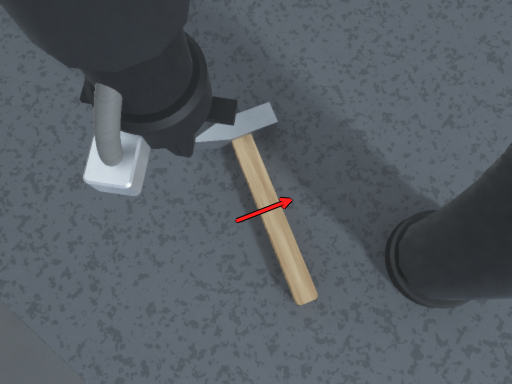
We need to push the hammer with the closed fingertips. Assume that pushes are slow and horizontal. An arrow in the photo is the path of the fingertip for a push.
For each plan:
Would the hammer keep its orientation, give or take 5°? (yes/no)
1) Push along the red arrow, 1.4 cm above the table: no
